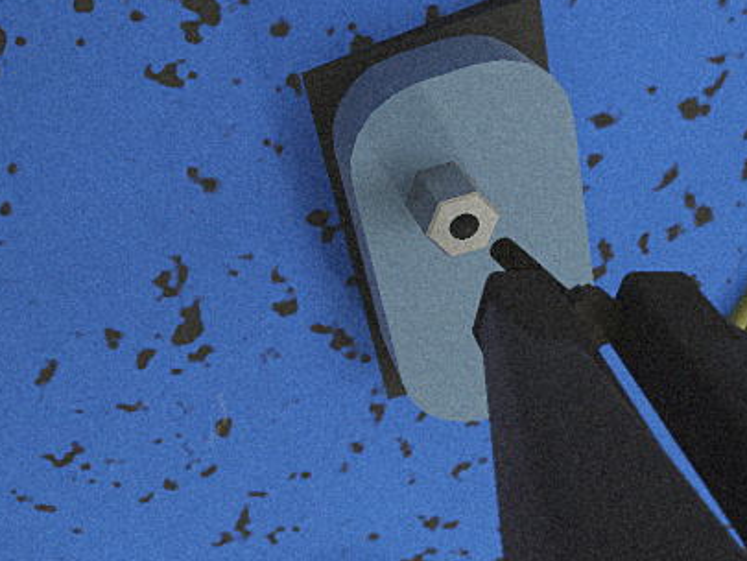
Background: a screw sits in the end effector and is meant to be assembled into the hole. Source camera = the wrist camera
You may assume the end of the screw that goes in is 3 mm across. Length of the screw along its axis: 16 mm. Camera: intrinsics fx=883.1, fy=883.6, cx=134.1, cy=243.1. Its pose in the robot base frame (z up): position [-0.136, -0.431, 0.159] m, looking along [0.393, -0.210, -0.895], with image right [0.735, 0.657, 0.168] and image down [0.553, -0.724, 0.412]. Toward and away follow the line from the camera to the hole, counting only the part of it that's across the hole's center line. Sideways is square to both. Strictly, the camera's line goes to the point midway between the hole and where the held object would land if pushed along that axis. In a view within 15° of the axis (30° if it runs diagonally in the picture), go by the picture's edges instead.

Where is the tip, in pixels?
(501, 248)
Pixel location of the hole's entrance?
(464, 226)
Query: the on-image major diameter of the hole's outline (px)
31 px
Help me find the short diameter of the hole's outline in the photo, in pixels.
25 px
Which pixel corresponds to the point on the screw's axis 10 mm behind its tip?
(551, 293)
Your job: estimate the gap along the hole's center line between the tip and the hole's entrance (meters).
0.0103 m
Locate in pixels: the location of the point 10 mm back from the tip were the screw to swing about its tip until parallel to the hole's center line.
(537, 294)
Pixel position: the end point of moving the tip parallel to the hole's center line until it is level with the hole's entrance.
(470, 208)
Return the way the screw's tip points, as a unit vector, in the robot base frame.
[-0.03, 0.05, -1.00]
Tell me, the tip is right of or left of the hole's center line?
Right
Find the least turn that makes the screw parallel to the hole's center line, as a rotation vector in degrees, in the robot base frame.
[6, -7, -1]
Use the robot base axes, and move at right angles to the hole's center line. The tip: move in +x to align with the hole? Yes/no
Yes
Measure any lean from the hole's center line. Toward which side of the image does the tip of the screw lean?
Left
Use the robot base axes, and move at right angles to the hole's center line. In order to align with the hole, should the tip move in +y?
No
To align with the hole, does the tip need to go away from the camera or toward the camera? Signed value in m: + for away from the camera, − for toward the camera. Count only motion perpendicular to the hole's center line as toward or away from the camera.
0.0017
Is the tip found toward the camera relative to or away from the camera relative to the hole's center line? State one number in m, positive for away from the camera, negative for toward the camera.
-0.0017
